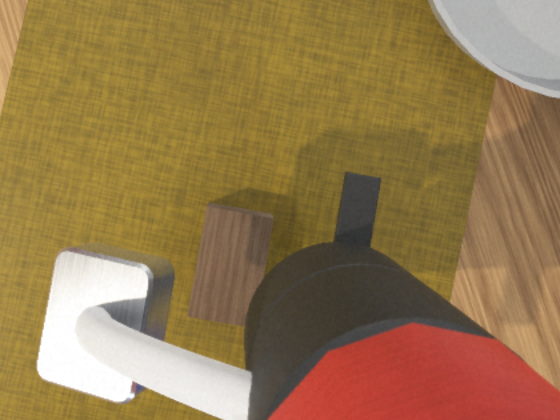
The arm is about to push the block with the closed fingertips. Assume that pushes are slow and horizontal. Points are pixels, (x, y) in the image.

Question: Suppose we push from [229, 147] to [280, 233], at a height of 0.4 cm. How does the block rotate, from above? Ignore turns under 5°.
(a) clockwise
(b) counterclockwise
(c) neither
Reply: a

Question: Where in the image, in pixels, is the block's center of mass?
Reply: [230, 263]

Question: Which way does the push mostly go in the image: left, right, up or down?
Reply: down
